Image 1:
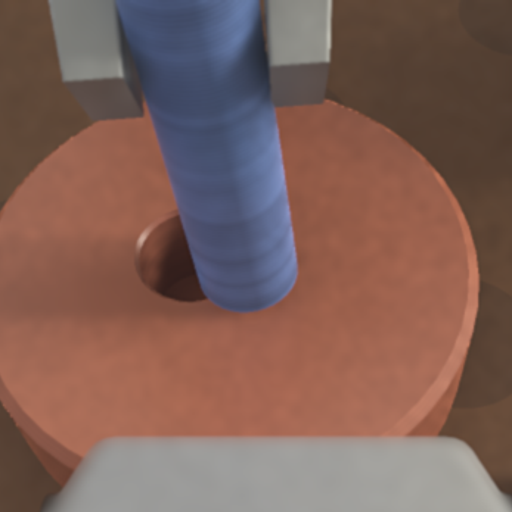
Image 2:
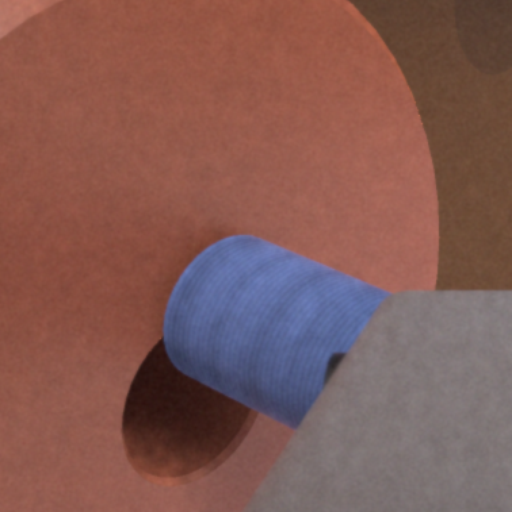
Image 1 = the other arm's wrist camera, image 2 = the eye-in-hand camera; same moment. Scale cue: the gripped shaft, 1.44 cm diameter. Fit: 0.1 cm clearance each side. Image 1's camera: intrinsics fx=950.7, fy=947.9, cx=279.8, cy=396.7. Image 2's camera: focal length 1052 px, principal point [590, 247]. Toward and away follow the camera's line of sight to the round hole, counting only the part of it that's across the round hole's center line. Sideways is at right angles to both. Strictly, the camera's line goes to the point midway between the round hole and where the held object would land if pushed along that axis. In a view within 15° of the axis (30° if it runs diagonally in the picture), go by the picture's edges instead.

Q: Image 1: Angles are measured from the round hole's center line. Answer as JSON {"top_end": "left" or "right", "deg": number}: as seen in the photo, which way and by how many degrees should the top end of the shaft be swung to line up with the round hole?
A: {"top_end": "right", "deg": 3.4}
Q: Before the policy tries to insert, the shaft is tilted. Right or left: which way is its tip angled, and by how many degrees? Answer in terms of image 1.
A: Right, 3.4 degrees
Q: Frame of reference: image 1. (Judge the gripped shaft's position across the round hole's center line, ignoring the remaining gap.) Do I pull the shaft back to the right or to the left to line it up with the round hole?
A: left
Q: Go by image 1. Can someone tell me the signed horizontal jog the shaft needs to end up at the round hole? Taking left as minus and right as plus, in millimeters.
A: -7.6 mm
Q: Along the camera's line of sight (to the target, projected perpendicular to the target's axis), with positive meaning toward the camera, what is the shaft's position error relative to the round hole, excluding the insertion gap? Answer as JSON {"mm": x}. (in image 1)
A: {"mm": 5.2}
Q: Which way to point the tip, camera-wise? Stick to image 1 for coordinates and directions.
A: Away from the camera.
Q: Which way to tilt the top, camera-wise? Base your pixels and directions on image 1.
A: Toward the camera.
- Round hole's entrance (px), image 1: [193, 253]
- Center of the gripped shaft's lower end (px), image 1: [248, 271]
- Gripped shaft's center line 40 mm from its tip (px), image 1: [199, 51]
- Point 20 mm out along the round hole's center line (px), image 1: [174, 160]
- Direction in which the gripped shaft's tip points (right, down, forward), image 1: [0.10, 0.49, 0.87]
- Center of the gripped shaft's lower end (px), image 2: [226, 307]
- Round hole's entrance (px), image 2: [200, 397]
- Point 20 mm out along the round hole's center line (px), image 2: [362, 466]
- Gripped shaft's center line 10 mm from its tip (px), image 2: [304, 343]
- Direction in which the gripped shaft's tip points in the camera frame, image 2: [-0.85, -0.30, 0.42]
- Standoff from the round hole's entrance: 0.7 mm
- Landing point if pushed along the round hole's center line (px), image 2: [222, 305]
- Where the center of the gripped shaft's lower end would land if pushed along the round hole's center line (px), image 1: [248, 273]
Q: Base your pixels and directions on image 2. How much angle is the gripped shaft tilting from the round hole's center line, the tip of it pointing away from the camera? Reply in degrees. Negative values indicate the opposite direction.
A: -1.5
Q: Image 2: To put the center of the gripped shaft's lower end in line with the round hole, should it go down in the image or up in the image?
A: Down
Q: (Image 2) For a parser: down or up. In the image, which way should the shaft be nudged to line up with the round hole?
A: down
